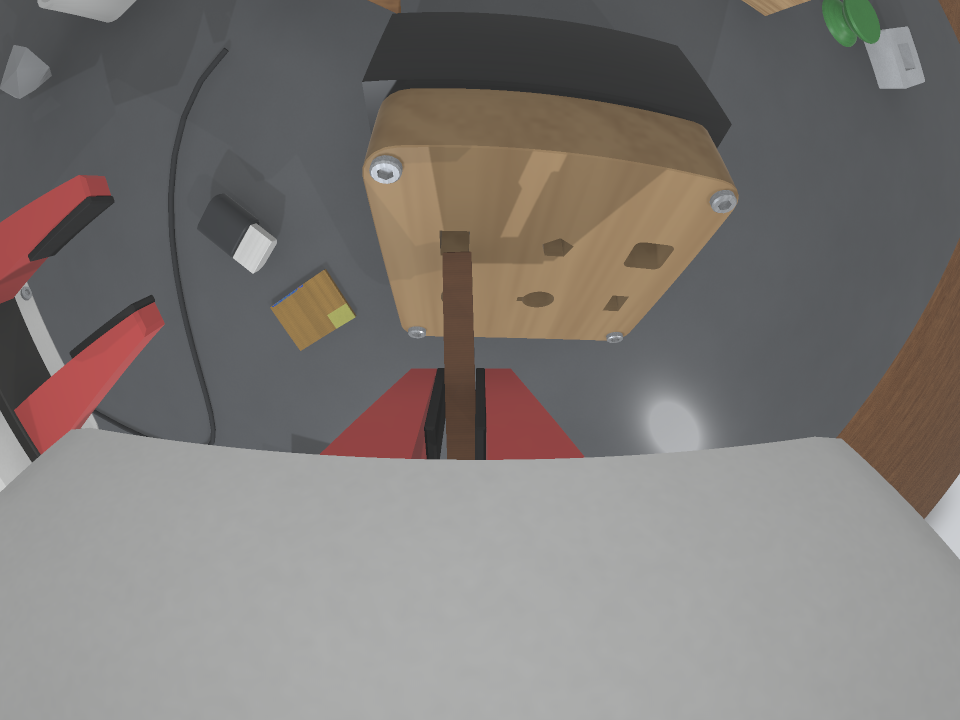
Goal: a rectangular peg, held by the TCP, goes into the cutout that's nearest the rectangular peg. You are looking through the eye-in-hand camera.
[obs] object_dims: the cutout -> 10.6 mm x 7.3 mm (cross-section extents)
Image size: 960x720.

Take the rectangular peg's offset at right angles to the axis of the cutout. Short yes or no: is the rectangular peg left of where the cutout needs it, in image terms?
No

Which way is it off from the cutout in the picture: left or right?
Right

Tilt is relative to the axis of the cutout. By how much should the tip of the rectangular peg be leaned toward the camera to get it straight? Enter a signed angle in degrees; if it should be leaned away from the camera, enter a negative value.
-16°

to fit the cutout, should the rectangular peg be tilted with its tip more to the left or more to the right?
right

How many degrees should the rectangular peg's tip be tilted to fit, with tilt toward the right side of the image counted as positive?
3°

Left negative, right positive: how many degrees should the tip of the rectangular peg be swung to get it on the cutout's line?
3°

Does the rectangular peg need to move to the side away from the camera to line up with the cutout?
No

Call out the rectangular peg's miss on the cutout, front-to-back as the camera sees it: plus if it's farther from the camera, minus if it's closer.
+4.0 mm
